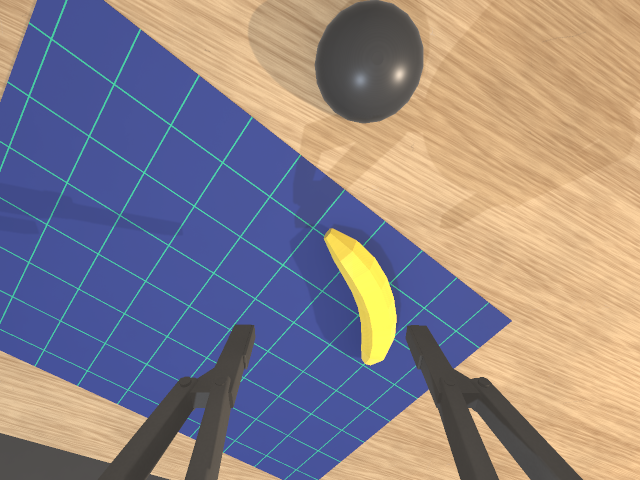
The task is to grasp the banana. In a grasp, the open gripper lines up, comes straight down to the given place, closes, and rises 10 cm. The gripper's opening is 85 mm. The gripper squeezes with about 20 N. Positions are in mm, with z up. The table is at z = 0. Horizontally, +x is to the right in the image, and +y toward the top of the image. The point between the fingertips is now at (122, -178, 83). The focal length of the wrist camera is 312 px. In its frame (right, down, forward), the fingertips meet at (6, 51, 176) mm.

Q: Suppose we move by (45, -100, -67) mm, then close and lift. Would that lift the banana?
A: No.
